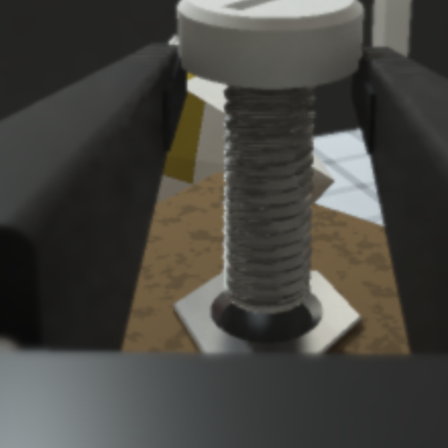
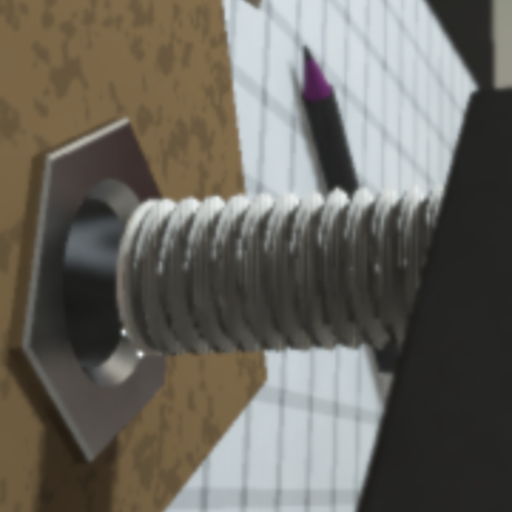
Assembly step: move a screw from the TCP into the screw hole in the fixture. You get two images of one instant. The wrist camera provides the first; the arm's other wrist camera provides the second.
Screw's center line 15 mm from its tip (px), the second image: (293, 271)
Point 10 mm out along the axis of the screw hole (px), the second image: (208, 277)
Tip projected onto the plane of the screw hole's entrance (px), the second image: (113, 279)
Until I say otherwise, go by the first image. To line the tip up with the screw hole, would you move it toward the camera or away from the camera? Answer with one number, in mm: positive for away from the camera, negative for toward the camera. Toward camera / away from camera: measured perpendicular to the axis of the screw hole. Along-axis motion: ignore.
-0.3
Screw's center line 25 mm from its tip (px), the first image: (268, 164)
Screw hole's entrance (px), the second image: (112, 281)
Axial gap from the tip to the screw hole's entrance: 3.7 mm
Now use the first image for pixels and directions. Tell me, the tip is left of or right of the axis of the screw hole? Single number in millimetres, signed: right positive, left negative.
0.0
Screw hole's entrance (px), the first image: (266, 309)
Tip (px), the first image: (266, 291)
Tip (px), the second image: (148, 277)
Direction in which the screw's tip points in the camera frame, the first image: [-0.02, 0.95, 0.30]
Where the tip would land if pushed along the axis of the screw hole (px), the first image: (266, 308)
